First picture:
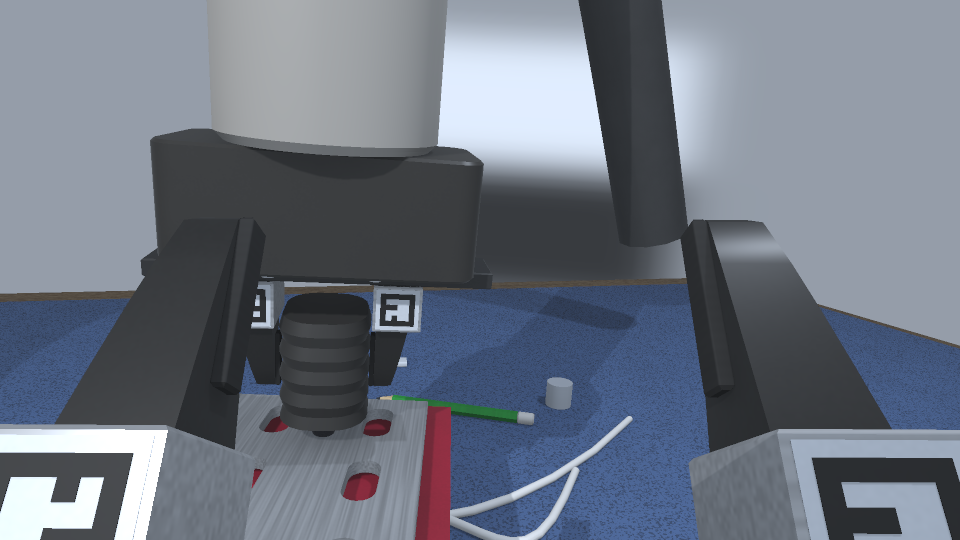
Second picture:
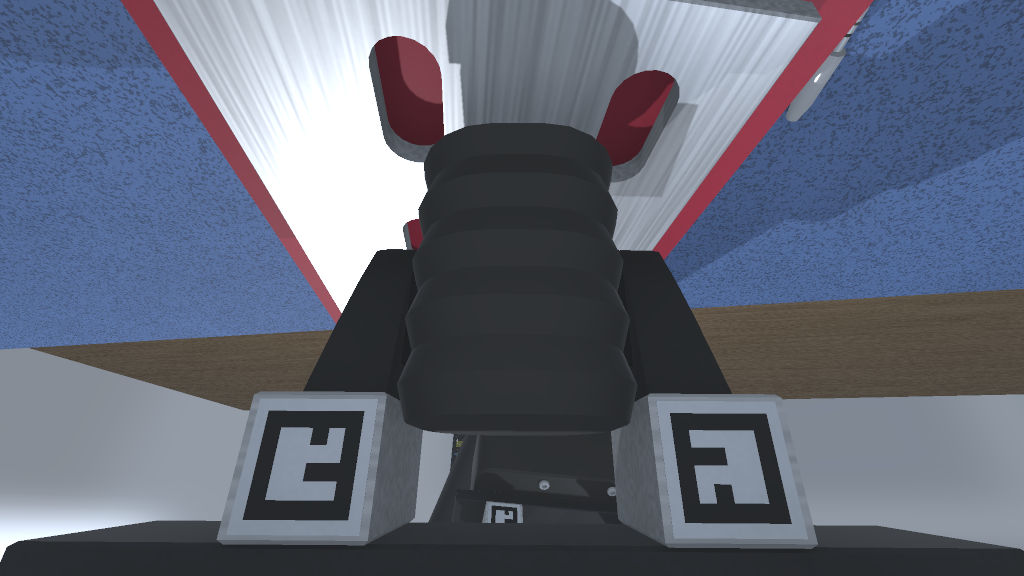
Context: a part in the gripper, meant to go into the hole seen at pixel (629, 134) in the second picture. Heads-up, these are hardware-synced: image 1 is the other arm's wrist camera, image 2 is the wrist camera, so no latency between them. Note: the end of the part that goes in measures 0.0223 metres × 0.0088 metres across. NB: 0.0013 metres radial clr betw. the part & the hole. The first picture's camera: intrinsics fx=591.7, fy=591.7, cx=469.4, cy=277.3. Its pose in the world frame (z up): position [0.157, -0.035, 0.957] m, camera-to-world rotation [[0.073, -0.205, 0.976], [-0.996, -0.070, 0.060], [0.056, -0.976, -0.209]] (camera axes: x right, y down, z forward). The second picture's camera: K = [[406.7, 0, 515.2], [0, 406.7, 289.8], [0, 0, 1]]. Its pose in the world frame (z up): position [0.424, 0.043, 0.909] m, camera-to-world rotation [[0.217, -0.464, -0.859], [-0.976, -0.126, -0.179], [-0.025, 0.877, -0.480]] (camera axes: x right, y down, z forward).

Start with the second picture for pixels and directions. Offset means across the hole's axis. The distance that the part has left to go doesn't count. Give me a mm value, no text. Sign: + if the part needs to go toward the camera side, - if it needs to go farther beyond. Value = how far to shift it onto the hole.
2.2
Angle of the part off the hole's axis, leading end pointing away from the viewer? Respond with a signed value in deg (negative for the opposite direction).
-5
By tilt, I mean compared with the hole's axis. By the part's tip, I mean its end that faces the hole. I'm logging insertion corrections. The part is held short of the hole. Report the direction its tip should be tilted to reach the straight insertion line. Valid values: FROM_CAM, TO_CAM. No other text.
FROM_CAM
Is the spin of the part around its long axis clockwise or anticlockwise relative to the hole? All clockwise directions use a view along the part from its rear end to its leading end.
Anticlockwise
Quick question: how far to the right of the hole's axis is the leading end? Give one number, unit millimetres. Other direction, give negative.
-21.0
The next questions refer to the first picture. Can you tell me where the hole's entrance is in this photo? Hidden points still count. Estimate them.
(377, 421)
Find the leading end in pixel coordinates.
(325, 422)
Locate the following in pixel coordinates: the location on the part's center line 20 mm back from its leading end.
(325, 375)
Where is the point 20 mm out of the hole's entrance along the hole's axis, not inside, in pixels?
(378, 375)
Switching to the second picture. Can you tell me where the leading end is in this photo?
(518, 166)
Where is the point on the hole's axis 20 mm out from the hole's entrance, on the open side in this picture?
(643, 221)
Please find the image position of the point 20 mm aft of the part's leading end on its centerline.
(517, 258)
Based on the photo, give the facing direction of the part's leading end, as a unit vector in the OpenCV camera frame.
[0.01, -0.92, 0.40]
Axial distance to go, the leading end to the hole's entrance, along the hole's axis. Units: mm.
2.9 mm
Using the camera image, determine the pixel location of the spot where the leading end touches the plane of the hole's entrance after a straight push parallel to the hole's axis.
(518, 156)
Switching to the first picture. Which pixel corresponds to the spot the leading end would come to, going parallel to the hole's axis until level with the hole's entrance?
(325, 428)
